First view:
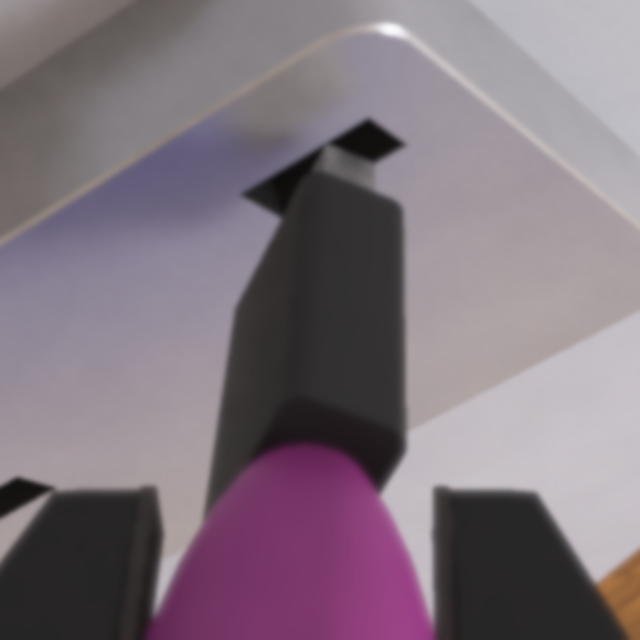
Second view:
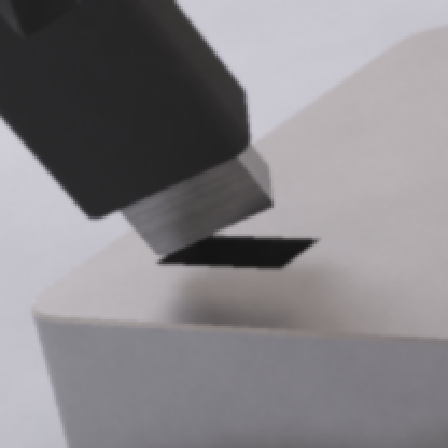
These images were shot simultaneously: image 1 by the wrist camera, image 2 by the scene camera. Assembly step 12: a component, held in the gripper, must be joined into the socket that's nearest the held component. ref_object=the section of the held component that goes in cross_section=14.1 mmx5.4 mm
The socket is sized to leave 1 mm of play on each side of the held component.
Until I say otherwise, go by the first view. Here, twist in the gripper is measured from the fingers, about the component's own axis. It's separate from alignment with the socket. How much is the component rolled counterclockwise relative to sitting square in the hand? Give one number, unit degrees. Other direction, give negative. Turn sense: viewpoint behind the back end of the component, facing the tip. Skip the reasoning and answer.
-25

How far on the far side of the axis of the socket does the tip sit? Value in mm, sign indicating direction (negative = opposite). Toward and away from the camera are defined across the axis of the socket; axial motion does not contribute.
-2.0

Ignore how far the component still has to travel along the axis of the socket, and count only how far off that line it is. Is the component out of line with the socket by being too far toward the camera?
Yes

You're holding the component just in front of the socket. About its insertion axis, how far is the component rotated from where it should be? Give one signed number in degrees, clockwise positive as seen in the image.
-29°

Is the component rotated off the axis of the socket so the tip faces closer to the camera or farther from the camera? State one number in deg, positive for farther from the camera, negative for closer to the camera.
28

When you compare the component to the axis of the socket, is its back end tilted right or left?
Left

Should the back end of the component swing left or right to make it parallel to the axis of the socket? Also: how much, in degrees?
Right, 11 deg
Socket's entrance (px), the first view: (323, 169)
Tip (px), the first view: (322, 204)
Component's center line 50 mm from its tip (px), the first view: (294, 570)
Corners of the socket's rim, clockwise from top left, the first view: (242, 194), (367, 119), (404, 145), (282, 216)
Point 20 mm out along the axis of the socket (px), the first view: (373, 336)
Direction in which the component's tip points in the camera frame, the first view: [0.00, -0.47, 0.89]
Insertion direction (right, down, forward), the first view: [-0.27, -0.78, 0.57]
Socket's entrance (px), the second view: (237, 251)
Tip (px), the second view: (216, 214)
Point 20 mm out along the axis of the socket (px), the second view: (195, 75)
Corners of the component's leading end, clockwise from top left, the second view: (159, 222), (269, 173), (273, 207), (162, 256)
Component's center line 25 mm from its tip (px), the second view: (94, 67)
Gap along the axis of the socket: 5.3 mm
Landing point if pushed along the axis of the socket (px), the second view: (226, 260)
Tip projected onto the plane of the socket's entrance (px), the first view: (309, 163)
